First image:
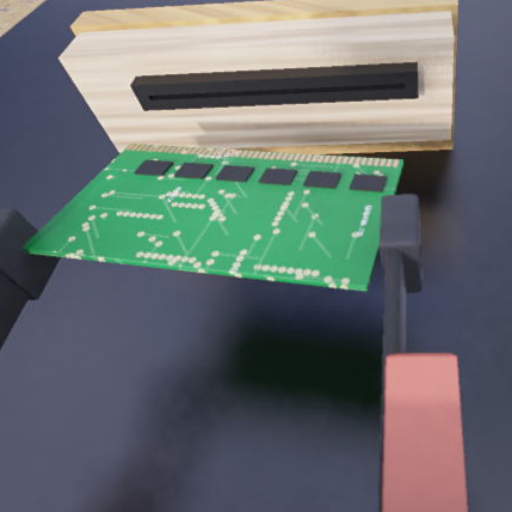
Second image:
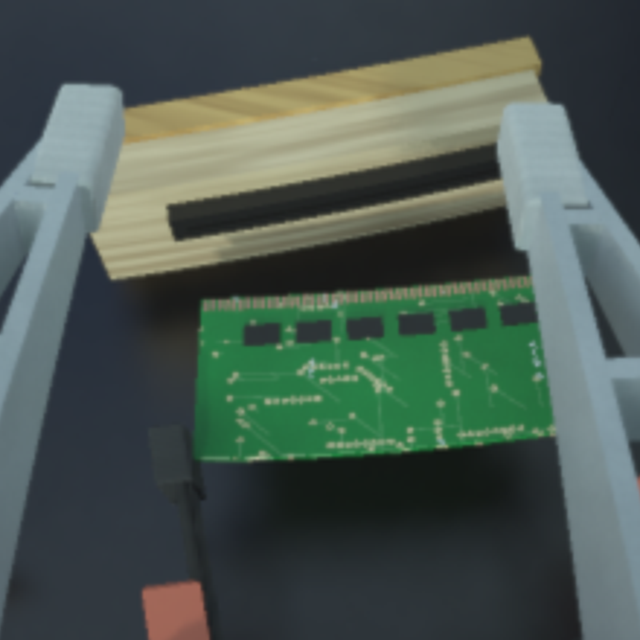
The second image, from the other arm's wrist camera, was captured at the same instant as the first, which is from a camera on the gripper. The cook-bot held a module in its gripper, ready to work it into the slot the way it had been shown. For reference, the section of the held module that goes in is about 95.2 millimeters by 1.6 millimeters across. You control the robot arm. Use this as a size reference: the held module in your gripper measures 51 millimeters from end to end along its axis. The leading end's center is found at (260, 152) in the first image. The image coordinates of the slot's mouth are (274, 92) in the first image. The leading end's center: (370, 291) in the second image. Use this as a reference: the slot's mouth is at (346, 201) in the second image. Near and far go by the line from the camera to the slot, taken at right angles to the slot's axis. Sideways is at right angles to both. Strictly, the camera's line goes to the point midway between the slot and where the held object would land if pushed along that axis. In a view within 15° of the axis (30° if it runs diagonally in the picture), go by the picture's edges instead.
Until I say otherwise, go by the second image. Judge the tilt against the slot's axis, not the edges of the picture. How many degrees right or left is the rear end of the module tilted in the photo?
8° left.
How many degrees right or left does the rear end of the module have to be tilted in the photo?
8° right.
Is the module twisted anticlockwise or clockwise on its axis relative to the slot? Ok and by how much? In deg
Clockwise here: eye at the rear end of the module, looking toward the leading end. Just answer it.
0°
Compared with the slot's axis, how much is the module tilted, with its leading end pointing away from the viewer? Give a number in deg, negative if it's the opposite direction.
10
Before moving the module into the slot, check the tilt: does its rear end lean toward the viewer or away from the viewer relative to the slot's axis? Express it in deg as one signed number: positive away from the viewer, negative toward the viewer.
-10
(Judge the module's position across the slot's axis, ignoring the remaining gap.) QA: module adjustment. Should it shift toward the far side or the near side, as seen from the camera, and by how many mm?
Near side, 1.6 mm
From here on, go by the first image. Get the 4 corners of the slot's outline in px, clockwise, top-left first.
(152, 95), (399, 83), (399, 88), (155, 100)
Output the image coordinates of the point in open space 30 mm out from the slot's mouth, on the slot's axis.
(258, 147)
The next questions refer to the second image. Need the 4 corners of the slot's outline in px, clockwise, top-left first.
(192, 226), (493, 168), (493, 172), (194, 230)
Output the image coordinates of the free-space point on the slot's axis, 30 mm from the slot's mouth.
(368, 287)
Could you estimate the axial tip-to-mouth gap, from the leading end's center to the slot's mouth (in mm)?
30.8 mm
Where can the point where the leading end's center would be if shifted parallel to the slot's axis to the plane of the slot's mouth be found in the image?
(347, 203)
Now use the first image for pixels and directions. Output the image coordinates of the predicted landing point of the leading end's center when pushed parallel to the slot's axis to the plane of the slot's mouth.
(276, 95)
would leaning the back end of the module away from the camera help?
yes
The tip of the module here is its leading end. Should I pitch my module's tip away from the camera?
No.
